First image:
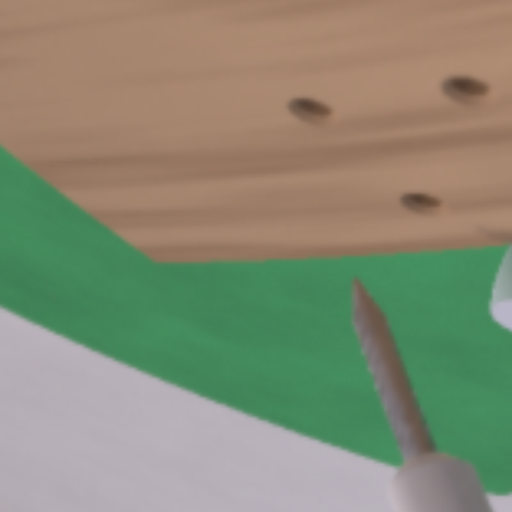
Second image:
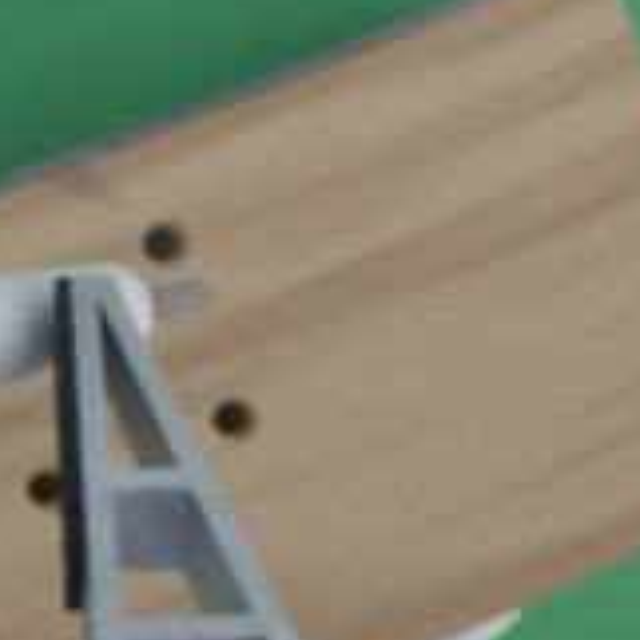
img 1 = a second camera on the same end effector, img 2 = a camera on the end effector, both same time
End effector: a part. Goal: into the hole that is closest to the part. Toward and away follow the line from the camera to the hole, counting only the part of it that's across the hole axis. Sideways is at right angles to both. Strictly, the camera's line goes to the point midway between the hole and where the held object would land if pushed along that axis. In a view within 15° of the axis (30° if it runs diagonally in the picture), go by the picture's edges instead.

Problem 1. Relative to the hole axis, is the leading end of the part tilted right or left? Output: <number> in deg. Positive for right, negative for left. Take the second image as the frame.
30
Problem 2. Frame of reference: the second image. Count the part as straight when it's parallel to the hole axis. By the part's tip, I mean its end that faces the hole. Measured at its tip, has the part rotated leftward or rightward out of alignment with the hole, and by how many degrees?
Rightward, 30°
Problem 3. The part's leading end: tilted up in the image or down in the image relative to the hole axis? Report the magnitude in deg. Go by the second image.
0 degrees
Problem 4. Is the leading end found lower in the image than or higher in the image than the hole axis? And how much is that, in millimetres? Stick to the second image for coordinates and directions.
lower, 4.6 mm
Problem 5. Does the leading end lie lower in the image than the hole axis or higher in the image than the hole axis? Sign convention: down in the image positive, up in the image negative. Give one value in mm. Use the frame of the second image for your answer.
4.6
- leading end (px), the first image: (355, 278)
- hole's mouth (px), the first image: (424, 204)
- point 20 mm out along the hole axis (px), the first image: (391, 360)
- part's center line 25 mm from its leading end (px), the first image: (430, 477)
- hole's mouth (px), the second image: (161, 244)
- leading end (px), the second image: (216, 293)
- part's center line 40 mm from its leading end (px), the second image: (25, 325)
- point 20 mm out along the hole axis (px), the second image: (180, 251)
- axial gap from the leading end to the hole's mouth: 12.5 mm
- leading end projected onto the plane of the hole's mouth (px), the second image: (201, 286)
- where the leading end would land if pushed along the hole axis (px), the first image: (378, 182)
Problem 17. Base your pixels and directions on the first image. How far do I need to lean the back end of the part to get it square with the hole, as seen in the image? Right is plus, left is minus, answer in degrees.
-27°
